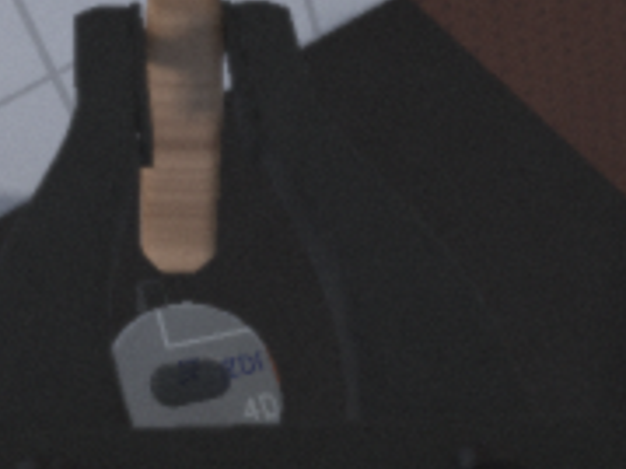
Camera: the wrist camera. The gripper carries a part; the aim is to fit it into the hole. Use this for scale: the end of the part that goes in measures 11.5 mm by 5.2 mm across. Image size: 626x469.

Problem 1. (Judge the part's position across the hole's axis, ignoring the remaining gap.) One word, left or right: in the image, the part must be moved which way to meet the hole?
right

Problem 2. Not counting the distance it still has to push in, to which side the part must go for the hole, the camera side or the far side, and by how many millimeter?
To the camera side, 6 mm.

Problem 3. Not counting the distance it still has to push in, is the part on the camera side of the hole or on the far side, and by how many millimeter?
On the far side, 6 mm.

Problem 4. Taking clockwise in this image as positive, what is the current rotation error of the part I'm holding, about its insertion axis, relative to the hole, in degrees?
+12°

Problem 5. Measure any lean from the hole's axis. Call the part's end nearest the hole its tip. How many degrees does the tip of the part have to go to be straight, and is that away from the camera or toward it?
3°, toward the camera

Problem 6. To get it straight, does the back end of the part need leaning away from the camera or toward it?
Away from the camera

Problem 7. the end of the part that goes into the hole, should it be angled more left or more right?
right

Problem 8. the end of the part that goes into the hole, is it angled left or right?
left
